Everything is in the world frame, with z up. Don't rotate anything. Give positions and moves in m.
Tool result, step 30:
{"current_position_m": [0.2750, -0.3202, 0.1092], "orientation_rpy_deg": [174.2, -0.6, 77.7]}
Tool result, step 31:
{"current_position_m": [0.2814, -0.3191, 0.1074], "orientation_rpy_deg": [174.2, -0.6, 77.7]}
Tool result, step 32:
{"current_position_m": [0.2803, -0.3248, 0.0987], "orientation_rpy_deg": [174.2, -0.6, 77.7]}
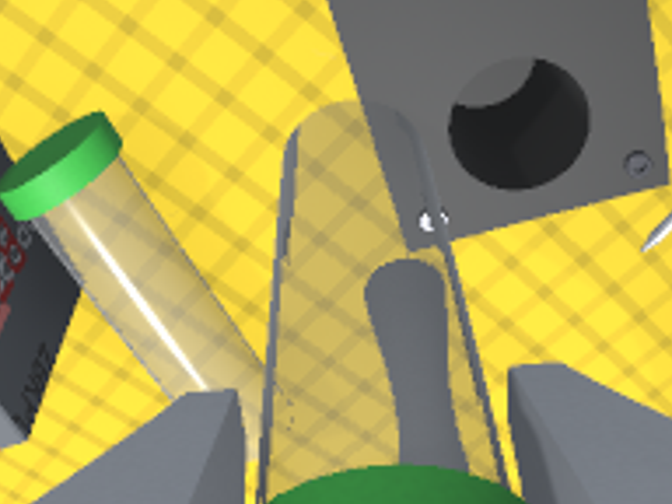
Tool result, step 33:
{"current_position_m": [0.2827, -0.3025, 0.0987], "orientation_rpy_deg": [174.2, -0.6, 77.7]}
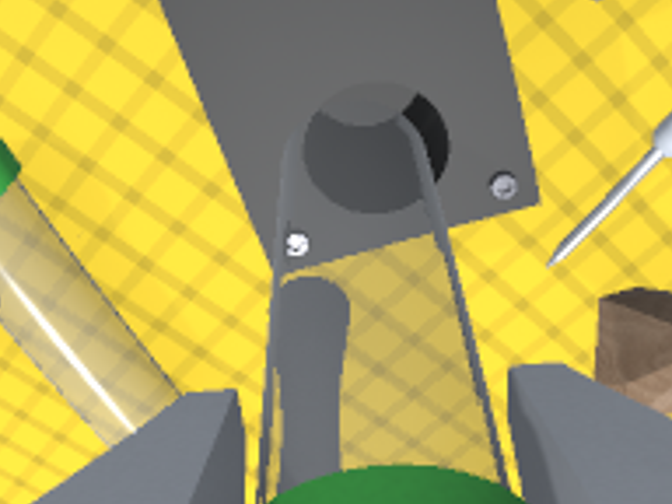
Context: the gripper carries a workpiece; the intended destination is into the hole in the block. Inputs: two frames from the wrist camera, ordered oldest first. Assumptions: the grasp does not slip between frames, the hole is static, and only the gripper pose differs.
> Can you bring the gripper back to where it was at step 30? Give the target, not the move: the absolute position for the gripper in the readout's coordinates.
[0.2750, -0.3202, 0.1092]
